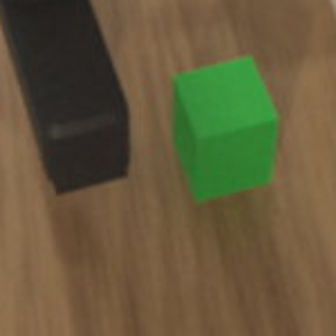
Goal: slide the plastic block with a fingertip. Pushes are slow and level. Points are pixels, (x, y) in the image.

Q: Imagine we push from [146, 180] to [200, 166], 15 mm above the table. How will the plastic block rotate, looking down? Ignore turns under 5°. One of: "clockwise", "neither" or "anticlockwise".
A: anticlockwise
